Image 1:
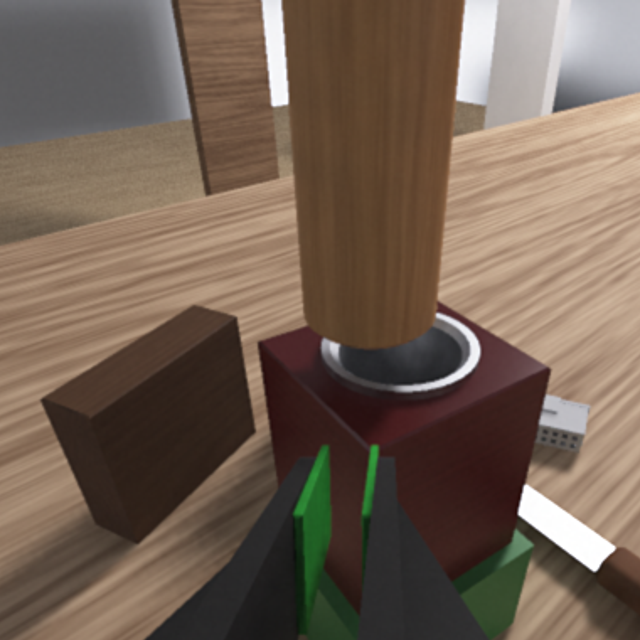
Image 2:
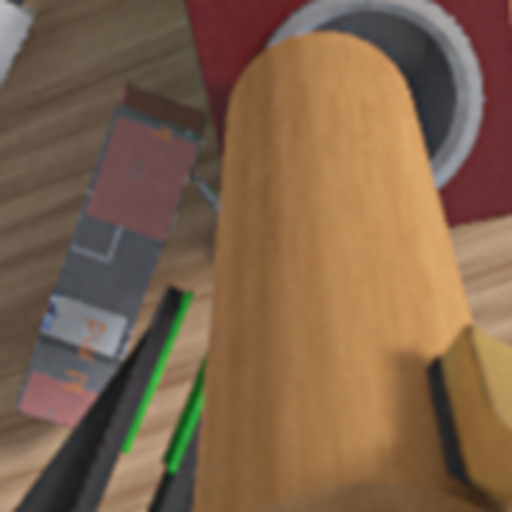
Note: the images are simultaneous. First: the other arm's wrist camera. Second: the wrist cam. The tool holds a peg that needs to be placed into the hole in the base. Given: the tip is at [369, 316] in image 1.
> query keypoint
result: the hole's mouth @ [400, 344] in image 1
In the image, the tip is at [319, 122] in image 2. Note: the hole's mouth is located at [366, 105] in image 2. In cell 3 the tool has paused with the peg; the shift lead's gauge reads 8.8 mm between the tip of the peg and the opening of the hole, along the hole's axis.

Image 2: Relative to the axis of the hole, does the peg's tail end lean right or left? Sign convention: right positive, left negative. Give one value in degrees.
0
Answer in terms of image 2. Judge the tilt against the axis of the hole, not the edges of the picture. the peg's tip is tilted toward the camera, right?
yes
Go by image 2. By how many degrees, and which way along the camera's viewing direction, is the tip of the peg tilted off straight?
2° toward the camera
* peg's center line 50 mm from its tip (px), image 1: [373, 37]
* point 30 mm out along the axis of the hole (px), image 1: [404, 212]
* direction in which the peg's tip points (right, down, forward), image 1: [-0.03, 0.78, 0.63]
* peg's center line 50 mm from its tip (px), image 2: [331, 249]
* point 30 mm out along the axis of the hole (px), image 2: [378, 164]
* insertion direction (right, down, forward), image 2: [0.02, -0.47, 0.88]
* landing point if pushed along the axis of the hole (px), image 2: [318, 106]
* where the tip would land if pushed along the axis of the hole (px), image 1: [370, 352]
